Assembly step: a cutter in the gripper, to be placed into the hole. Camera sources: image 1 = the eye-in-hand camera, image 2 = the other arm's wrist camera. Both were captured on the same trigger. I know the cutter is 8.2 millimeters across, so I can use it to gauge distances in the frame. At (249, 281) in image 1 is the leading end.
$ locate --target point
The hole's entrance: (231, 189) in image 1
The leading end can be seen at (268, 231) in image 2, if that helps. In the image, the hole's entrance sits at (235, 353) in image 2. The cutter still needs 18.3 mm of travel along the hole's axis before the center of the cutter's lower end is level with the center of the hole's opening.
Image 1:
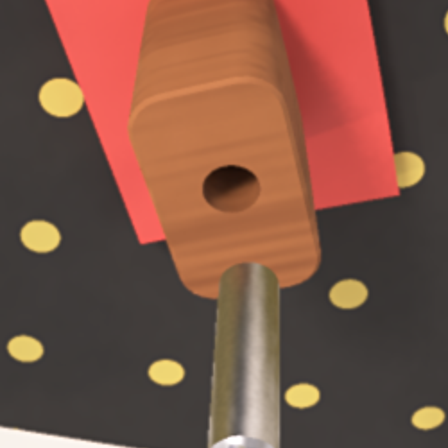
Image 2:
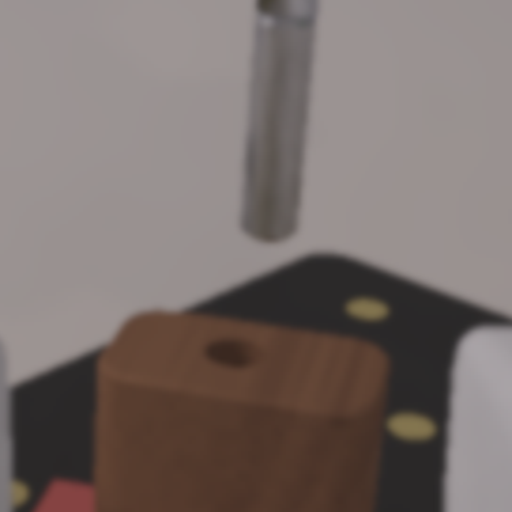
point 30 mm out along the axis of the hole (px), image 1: (233, 325)
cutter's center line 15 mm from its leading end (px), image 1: (246, 360)
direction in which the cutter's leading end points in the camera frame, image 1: [0.06, -0.76, 0.64]
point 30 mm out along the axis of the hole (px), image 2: (249, 152)
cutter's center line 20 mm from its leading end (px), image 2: (279, 94)
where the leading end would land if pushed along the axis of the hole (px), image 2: (258, 351)
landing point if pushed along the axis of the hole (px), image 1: (246, 203)
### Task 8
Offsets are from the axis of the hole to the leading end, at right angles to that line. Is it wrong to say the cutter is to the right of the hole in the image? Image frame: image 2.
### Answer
No
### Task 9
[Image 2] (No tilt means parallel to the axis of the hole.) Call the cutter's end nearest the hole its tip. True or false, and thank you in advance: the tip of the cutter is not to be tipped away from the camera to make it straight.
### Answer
True
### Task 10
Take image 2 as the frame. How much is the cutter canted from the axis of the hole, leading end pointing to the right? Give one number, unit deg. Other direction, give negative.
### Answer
-0.2
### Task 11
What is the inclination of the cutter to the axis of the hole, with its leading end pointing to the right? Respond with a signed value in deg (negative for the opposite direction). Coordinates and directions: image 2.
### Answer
-0.2
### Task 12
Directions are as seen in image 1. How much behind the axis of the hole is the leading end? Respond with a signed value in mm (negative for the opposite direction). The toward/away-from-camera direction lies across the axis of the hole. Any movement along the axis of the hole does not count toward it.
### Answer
3
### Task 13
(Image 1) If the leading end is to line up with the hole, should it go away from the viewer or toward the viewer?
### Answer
toward
